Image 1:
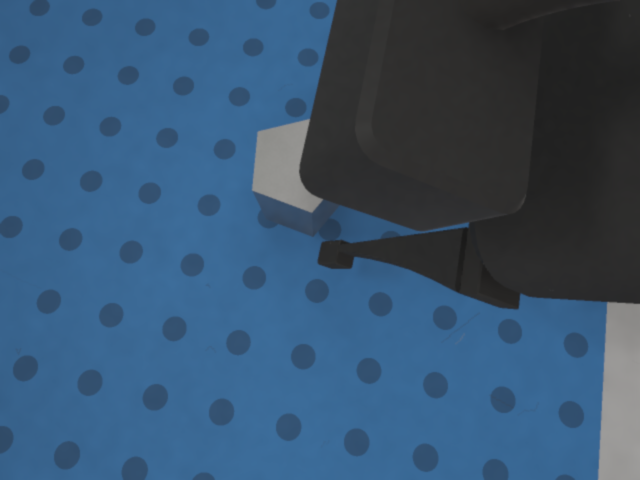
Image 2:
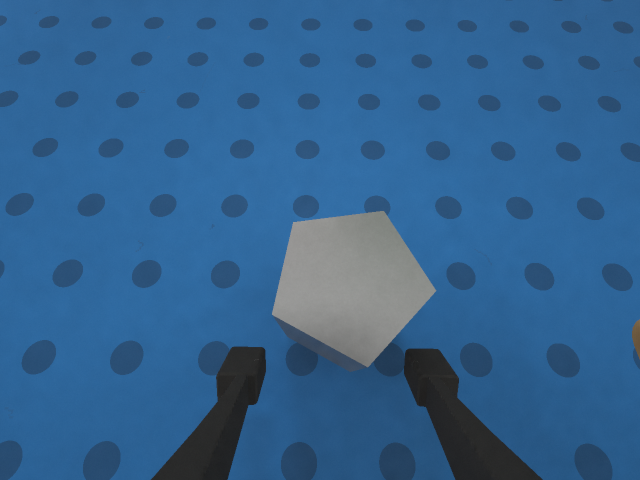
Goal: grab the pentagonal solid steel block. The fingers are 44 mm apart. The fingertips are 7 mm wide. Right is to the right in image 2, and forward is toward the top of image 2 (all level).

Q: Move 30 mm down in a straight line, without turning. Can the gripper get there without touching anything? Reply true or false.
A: false
